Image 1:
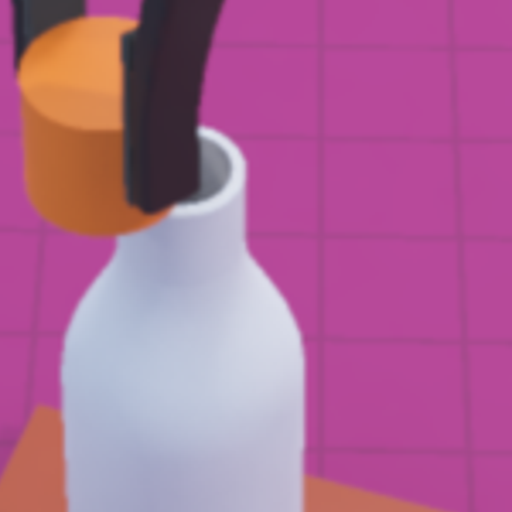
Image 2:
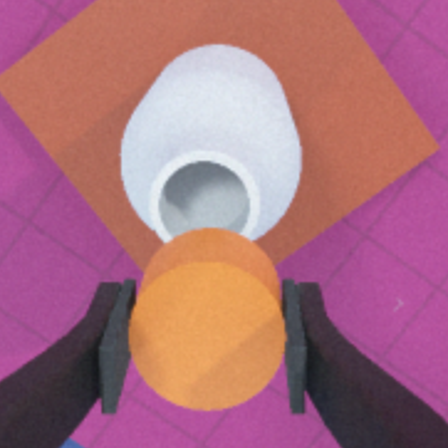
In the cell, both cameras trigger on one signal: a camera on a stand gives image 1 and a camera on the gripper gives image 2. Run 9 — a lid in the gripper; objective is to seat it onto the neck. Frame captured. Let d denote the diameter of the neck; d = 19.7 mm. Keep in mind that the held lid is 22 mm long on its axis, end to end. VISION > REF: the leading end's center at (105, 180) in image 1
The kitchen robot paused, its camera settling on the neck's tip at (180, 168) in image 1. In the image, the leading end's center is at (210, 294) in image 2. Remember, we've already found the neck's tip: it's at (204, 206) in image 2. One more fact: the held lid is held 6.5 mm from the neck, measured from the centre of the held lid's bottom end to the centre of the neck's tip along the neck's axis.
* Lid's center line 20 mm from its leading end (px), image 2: (207, 332)

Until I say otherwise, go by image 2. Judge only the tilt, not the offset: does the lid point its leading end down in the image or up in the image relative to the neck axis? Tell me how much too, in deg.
0.0 deg
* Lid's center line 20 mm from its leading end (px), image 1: (102, 83)
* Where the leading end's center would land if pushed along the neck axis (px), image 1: (106, 211)
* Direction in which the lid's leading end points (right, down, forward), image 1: [0.02, 0.77, 0.64]
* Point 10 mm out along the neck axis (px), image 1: (179, 121)

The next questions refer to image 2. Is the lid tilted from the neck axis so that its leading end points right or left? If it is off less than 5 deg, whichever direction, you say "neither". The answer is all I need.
neither

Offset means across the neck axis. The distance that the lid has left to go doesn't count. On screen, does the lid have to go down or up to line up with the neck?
Up

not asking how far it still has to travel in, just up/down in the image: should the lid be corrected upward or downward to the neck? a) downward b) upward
b

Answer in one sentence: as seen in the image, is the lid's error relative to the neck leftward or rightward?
Its error is rightward.
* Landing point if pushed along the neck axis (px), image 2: (211, 284)

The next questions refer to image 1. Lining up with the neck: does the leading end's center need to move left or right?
Right

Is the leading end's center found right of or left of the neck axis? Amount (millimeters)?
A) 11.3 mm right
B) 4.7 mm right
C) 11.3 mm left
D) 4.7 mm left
C
